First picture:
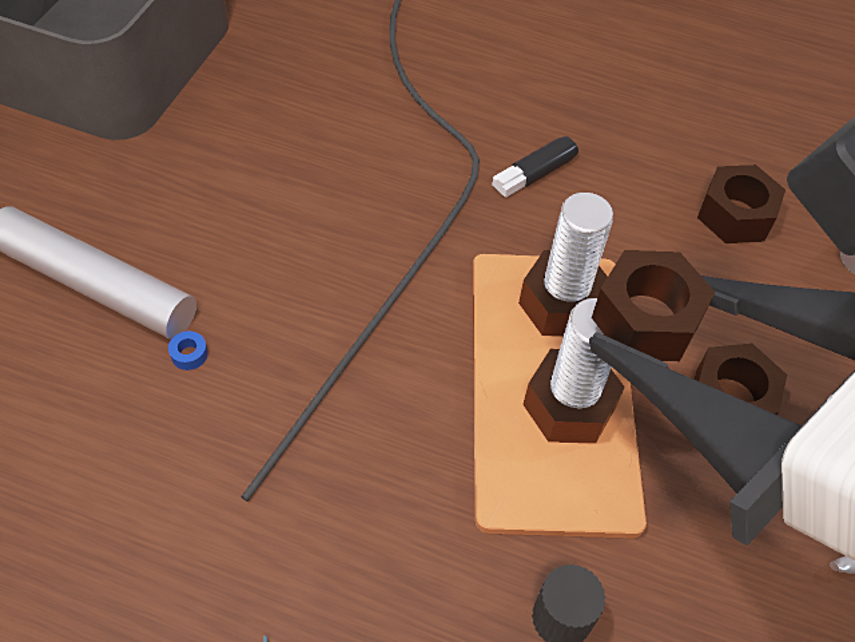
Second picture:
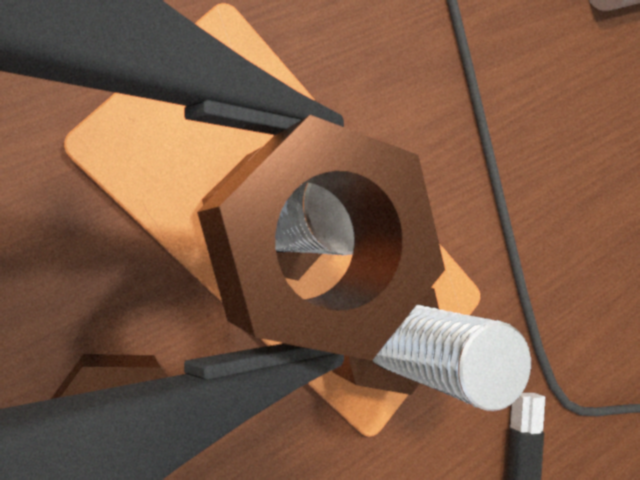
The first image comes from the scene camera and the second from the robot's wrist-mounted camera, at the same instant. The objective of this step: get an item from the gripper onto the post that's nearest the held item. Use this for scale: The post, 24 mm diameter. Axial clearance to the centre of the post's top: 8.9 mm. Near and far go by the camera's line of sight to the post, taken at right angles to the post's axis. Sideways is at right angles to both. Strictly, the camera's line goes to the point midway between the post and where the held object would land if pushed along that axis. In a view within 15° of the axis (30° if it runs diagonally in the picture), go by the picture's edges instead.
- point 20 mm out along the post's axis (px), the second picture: (394, 199)
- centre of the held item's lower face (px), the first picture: (646, 320)
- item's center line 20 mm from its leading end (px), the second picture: (341, 240)
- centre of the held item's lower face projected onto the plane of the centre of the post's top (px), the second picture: (287, 240)
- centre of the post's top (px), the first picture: (598, 319)
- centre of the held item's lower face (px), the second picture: (300, 240)
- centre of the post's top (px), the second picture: (351, 204)
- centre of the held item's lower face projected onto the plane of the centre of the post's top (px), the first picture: (640, 332)
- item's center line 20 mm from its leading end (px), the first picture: (657, 290)
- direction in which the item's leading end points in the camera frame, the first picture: [-0.04, 0.56, 0.83]
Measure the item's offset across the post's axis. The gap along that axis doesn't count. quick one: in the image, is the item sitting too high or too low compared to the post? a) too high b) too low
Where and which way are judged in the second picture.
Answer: b
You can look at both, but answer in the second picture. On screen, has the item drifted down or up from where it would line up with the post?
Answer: Down
